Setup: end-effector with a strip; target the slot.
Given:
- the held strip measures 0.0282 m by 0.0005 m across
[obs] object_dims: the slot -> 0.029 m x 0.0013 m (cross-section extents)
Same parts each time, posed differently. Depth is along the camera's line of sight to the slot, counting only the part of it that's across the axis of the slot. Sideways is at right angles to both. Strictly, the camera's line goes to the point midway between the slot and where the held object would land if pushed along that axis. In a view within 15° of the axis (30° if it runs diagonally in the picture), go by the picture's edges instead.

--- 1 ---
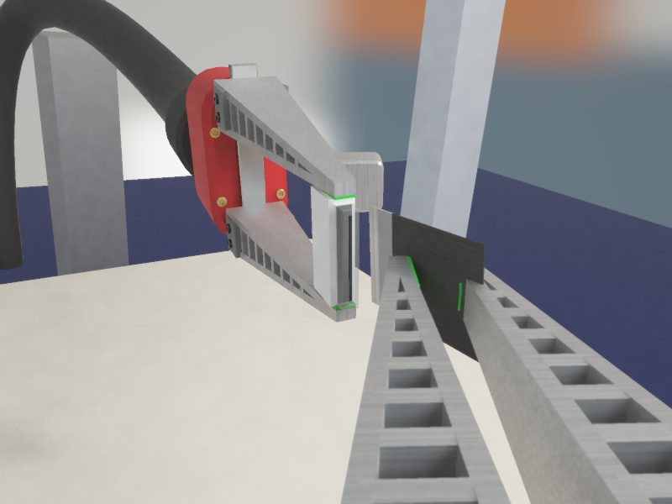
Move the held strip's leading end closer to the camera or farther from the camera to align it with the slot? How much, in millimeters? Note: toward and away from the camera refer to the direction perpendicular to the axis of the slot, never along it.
farther, 5.1 mm
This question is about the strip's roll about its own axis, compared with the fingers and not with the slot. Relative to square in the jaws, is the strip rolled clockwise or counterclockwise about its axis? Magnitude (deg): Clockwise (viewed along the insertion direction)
counterclockwise, 2 degrees
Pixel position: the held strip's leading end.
(371, 254)
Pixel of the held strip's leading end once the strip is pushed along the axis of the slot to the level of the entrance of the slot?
(352, 238)

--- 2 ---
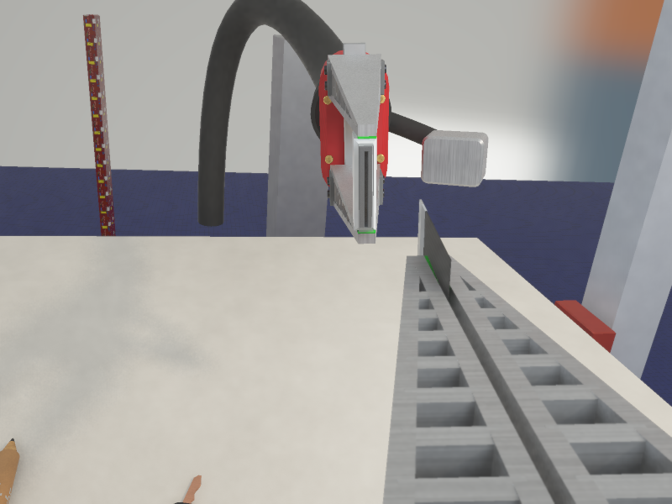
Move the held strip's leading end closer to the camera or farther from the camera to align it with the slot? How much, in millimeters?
closer, 3.7 mm
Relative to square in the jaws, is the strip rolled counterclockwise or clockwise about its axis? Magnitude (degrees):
0 degrees
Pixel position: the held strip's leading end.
(418, 247)
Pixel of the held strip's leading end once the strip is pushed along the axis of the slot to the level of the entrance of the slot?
(396, 191)

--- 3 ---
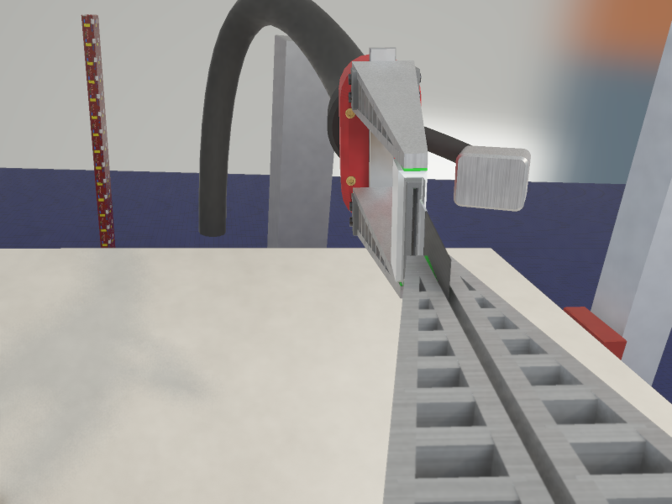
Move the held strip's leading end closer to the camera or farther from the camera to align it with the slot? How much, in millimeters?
0.0 mm
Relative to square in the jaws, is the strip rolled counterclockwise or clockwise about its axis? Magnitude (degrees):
0 degrees
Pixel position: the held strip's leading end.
(418, 247)
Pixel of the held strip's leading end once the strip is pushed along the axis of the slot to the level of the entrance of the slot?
(413, 236)

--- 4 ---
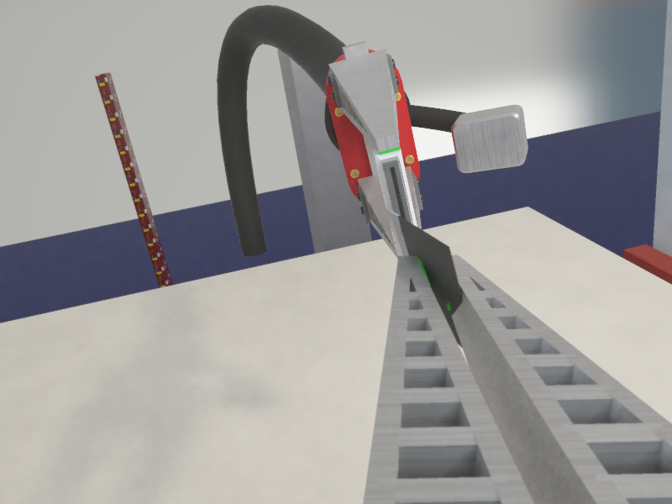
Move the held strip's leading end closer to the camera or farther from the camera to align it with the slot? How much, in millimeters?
closer, 2.5 mm
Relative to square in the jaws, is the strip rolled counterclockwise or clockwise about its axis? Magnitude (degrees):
counterclockwise, 17 degrees
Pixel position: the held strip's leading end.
(399, 254)
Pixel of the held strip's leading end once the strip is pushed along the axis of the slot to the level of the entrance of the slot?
(390, 222)

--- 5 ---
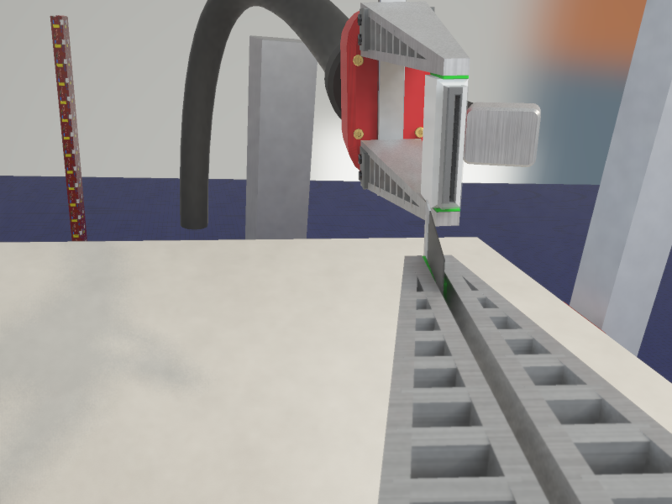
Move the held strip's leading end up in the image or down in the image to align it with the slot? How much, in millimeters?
up, 26.4 mm
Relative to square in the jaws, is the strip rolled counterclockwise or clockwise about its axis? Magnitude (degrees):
0 degrees
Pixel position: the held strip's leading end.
(424, 247)
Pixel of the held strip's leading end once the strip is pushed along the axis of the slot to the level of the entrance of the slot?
(421, 242)

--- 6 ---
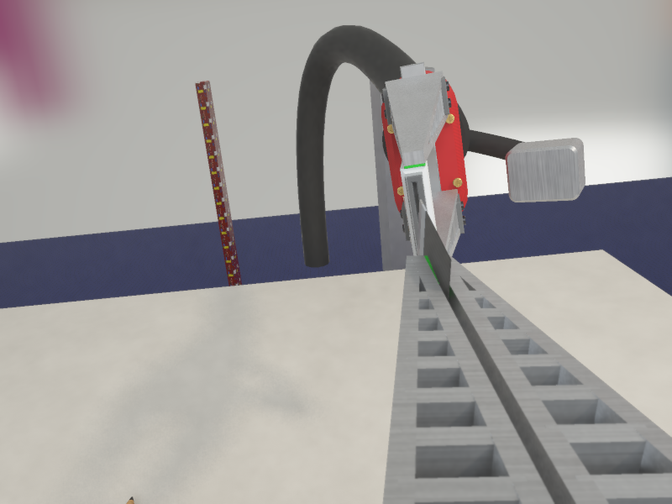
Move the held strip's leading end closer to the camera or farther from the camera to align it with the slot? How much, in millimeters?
farther, 2.0 mm
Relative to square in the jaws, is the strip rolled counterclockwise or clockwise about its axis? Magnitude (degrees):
0 degrees
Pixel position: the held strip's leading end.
(418, 247)
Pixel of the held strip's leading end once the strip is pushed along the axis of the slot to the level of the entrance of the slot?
(419, 219)

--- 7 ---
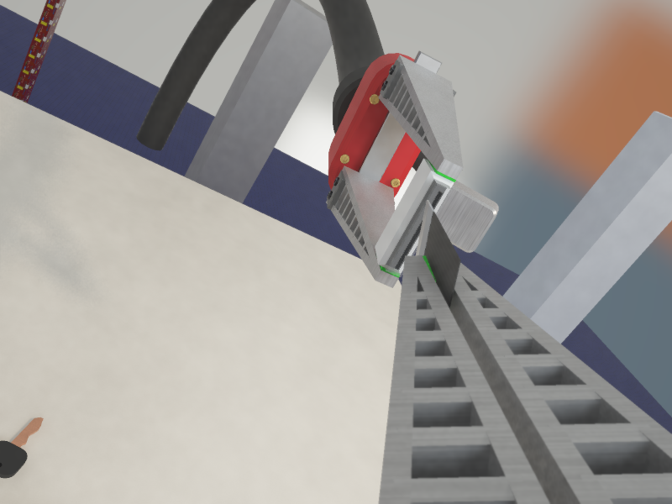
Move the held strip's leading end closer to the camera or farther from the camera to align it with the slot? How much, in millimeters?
farther, 4.7 mm
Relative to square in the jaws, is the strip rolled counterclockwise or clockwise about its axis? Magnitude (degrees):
clockwise, 9 degrees
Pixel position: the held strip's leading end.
(417, 247)
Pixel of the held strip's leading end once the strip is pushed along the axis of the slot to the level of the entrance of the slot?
(408, 221)
